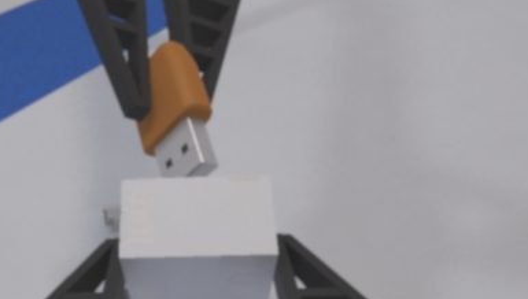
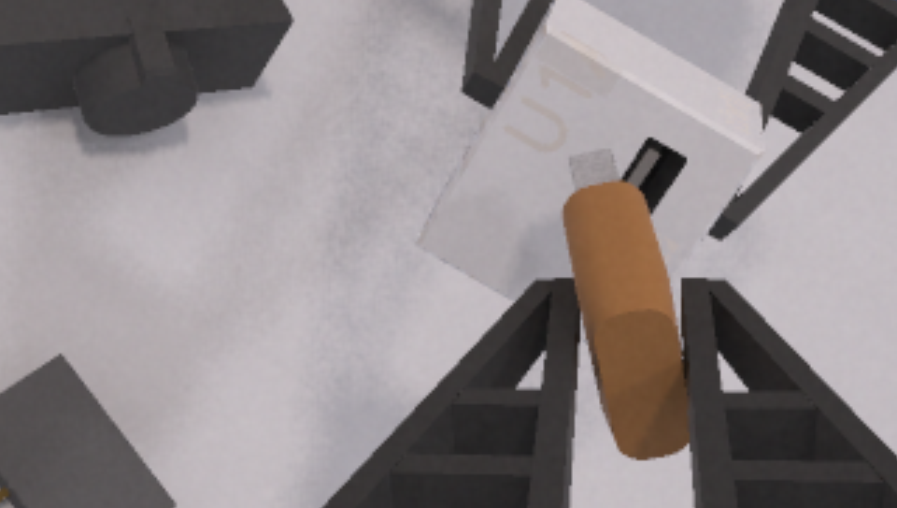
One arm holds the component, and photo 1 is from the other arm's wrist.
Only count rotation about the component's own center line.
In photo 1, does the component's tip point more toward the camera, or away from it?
Toward
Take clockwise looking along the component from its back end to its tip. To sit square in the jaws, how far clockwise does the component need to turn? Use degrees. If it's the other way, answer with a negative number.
9
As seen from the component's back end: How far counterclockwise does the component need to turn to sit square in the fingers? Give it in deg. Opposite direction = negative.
-9
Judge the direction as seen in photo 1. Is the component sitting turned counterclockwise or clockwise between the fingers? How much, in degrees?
Clockwise, 9°
